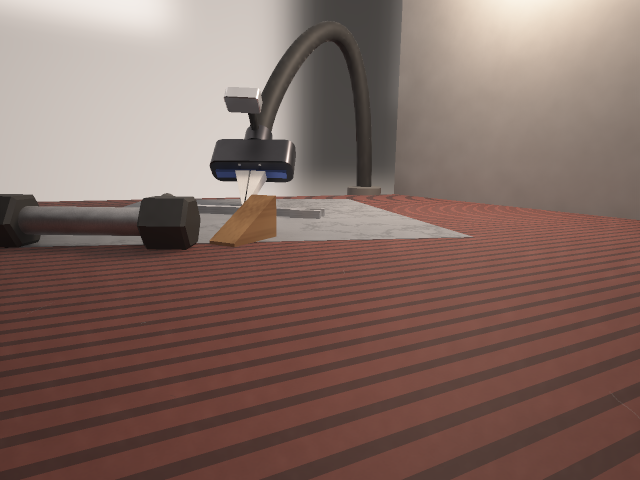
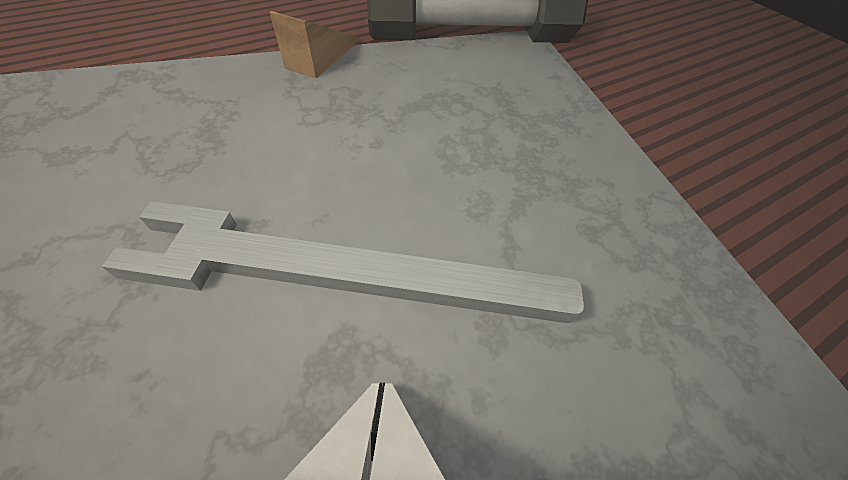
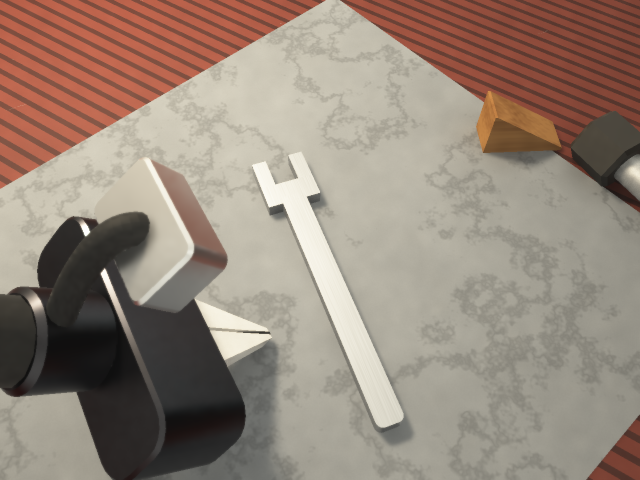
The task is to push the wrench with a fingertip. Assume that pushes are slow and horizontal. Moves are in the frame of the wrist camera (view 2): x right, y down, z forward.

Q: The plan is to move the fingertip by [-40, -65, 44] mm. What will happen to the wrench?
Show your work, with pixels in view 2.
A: The push goes from [382, 393] to [313, 232].
In view 2, it goes mostly up.
The center of mass is at [329, 266].
The push's line passes through the center of mass.
Pushing up, through the center of mass, slides it with almost no turn.
Answer: It slides along with almost no turn.
